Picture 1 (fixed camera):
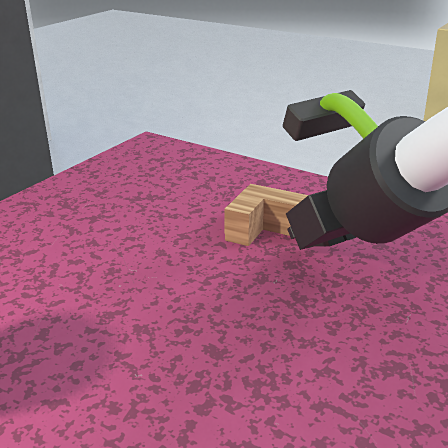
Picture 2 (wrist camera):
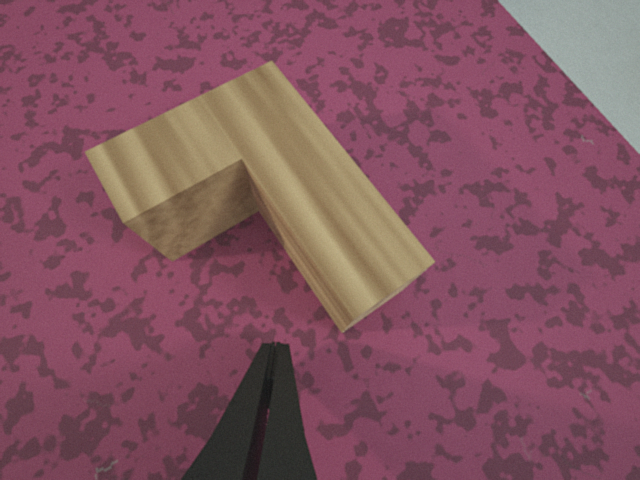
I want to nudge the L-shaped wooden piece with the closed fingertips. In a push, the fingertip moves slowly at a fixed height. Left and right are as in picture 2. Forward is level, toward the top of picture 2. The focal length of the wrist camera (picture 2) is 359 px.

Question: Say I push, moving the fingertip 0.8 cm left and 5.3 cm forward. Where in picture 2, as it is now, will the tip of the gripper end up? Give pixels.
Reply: [258, 194]

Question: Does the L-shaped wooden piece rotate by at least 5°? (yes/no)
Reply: no
